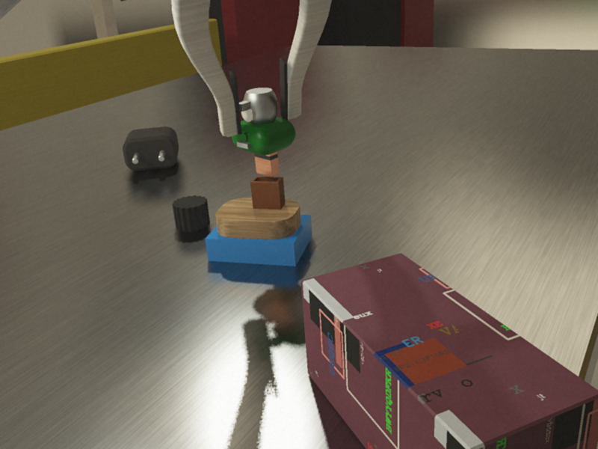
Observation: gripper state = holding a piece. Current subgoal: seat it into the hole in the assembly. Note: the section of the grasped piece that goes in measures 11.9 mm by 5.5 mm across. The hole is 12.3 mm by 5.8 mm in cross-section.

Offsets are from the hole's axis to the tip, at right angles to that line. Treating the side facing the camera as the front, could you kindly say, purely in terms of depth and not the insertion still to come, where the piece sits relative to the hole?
Behind it
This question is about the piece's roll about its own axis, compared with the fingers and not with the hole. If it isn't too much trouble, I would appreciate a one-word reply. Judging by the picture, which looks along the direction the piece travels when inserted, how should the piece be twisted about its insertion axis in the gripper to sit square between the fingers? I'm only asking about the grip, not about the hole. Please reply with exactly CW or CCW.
CW
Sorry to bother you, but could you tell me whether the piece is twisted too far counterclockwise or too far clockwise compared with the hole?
Clockwise
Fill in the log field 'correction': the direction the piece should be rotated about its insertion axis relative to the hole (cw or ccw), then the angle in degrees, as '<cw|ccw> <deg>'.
ccw 30
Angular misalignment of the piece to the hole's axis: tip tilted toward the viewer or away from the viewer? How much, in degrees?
1° away
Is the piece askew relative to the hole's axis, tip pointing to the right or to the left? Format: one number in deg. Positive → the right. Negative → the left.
1
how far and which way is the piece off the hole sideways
0.9 mm right
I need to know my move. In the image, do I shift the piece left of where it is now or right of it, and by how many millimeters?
Left of it, 0.9 mm
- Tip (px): (268, 173)
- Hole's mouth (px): (266, 179)
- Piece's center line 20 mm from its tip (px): (264, 136)
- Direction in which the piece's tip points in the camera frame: [0.08, 0.90, 0.42]
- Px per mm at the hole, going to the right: 1.9
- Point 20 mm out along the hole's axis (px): (263, 142)
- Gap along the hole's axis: 2.2 mm
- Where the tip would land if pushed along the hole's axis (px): (268, 177)
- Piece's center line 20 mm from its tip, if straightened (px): (264, 136)
